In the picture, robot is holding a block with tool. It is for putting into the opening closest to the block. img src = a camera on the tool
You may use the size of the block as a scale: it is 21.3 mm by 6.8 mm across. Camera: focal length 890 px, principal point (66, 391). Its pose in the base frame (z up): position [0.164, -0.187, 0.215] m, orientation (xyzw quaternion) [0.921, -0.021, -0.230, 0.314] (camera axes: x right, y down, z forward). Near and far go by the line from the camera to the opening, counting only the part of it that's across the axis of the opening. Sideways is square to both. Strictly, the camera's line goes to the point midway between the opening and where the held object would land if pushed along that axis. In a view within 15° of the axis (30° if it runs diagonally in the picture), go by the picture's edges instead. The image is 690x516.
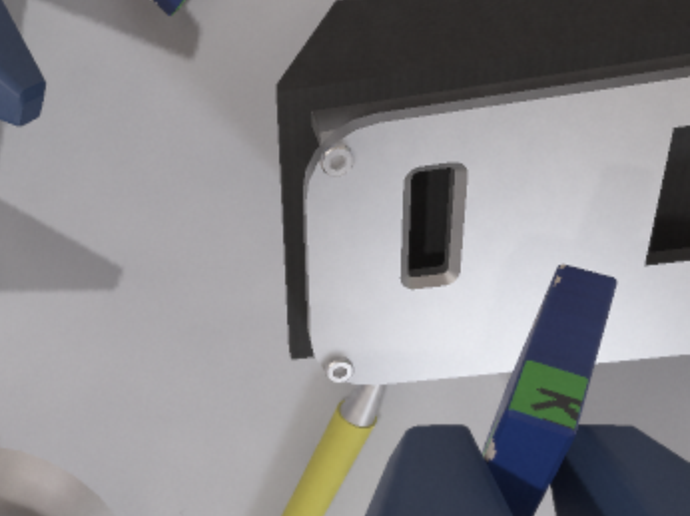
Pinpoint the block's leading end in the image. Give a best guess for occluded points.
(558, 336)

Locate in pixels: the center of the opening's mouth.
(432, 228)

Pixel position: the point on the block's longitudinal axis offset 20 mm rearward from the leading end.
(527, 429)

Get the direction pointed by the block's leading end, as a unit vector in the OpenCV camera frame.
[0.52, -0.58, 0.62]

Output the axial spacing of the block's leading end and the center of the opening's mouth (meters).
0.0552

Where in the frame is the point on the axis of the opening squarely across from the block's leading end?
(533, 406)

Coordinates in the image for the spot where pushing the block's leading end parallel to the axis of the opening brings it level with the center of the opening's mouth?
(447, 170)

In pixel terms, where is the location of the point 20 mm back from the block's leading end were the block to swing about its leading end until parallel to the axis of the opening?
(623, 432)

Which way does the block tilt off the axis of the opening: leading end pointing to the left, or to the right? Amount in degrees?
24.4° right

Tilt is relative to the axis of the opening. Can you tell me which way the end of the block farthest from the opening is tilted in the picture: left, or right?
Left

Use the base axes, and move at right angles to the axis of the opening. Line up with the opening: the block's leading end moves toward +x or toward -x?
-x

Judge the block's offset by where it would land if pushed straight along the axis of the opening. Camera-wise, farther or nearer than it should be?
Nearer

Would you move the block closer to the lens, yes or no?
No

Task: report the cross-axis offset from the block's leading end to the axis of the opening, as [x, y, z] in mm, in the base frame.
[-1.8, -11.2, 0.6]

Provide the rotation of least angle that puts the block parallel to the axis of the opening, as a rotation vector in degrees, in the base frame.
[-1, 28, 0]

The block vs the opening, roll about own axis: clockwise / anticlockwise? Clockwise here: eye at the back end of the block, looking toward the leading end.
Clockwise

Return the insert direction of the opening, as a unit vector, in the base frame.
[-0.34, 0.00, -0.94]
